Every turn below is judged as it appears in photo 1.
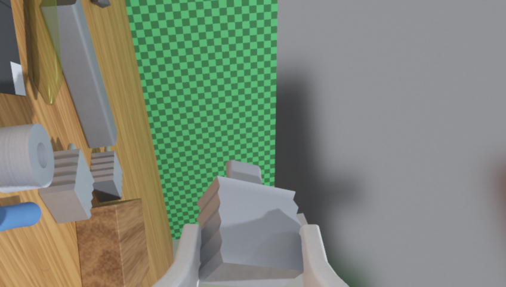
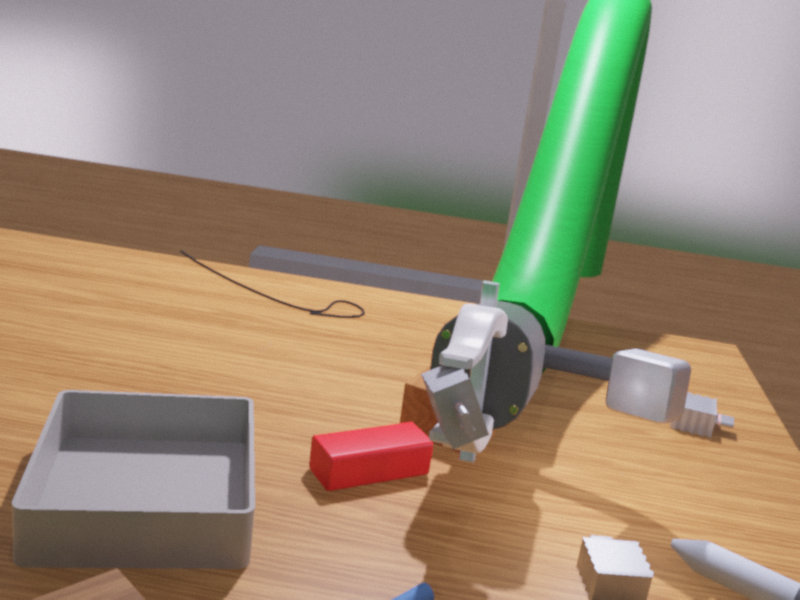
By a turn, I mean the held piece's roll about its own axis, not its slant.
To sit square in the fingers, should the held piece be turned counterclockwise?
yes

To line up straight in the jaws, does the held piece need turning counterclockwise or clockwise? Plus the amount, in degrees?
27 degrees counterclockwise
